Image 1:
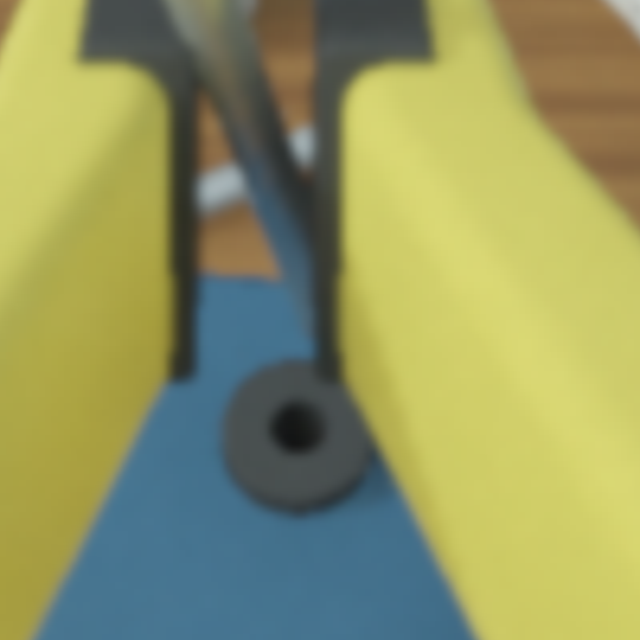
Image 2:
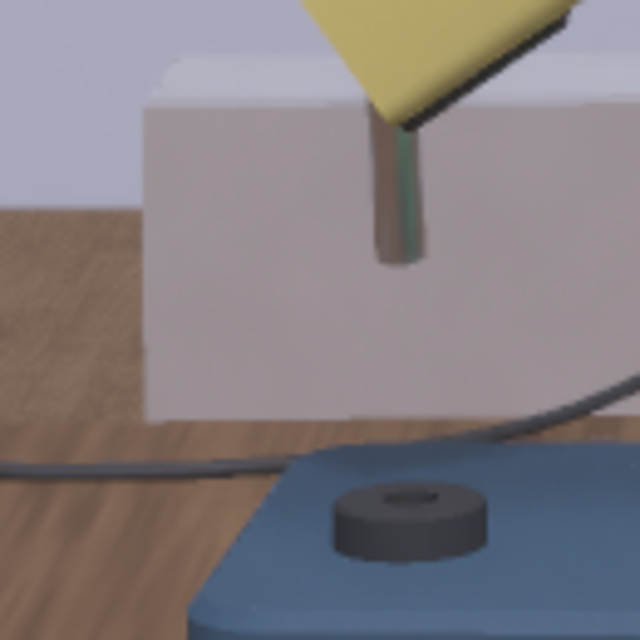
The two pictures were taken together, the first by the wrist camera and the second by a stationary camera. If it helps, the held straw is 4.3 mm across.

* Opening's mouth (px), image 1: (298, 427)
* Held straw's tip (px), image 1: (327, 317)
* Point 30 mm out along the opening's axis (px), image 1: (304, 276)
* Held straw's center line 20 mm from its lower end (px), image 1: (280, 194)
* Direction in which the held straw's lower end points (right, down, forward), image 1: [0.19, 0.52, 0.83]
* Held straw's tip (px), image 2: (401, 256)
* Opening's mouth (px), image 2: (409, 498)
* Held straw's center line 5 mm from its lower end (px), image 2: (398, 202)
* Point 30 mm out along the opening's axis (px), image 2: (408, 154)
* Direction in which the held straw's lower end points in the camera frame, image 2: [0.01, 0.97, 0.24]
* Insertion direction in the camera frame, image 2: [0.00, 1.00, 0.04]
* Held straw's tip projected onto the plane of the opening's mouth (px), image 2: (402, 492)
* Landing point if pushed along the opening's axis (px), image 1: (321, 418)
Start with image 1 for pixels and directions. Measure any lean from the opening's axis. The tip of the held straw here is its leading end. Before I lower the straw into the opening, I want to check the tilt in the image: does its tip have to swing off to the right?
No
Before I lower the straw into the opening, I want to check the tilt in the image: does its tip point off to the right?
Yes
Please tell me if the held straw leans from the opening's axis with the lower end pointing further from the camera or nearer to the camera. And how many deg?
1 degree nearer
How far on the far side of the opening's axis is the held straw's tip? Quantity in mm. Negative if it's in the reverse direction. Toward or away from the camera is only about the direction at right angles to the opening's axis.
+0.9
